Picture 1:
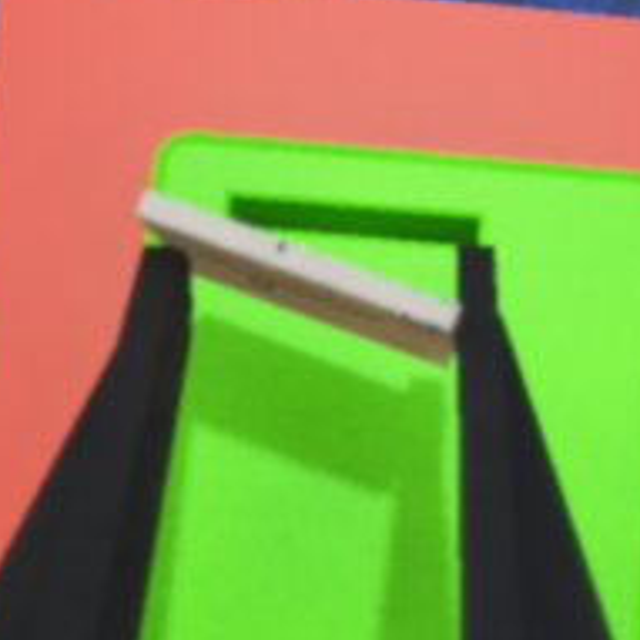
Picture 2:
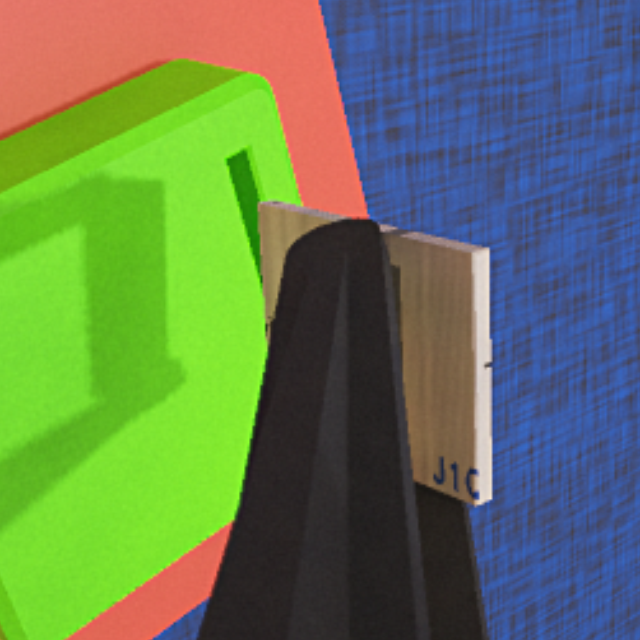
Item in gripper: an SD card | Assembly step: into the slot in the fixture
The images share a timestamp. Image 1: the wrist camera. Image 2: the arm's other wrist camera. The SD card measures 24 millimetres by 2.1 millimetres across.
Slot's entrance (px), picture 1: (354, 220)
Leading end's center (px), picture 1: (325, 312)
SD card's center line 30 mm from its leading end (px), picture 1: (299, 263)
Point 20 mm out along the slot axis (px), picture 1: (358, 182)
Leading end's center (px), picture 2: (271, 311)
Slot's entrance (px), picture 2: (264, 249)
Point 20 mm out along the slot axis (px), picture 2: (377, 288)
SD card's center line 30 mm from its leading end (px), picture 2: (468, 375)
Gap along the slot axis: 15.6 mm
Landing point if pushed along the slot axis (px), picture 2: (186, 277)
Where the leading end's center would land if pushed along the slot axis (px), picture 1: (325, 331)
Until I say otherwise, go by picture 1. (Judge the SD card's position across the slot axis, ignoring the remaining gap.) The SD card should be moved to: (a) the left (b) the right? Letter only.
b
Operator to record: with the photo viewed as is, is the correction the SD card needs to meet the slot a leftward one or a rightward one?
Rightward
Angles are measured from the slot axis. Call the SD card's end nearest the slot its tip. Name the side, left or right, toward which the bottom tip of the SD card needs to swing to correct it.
left
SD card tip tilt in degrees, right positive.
3.7
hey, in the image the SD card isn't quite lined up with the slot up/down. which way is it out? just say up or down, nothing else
down
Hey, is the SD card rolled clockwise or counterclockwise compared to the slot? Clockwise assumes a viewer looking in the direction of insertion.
Clockwise
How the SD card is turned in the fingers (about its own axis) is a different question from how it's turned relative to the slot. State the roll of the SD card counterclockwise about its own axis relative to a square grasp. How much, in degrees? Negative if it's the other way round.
-20.5
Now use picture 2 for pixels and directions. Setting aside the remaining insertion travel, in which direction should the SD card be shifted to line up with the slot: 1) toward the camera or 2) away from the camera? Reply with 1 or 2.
2
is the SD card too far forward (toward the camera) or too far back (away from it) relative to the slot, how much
too far forward, 9.4 mm
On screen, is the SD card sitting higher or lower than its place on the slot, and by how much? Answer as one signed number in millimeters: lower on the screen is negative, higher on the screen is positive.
-6.3 mm
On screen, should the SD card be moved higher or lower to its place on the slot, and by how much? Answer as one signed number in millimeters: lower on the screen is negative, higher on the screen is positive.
+6.3 mm
